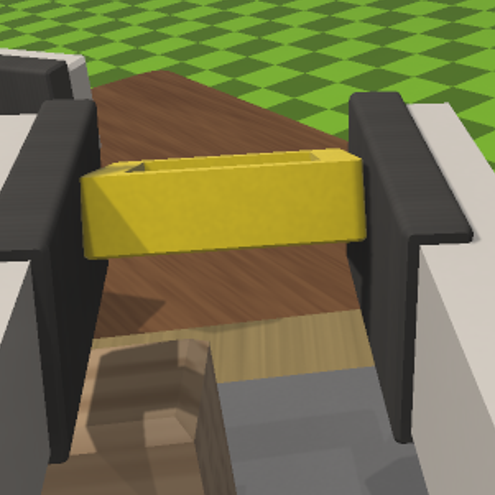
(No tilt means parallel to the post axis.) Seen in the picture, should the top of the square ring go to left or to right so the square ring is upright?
left

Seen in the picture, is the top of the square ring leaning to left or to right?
right

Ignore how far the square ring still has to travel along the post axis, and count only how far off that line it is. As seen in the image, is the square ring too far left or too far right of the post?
Too far right

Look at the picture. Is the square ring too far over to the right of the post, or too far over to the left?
right

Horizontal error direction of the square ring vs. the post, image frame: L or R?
R

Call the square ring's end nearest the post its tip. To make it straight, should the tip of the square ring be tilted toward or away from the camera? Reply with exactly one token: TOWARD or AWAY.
AWAY

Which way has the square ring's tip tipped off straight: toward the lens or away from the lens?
Toward the lens, by 18°.
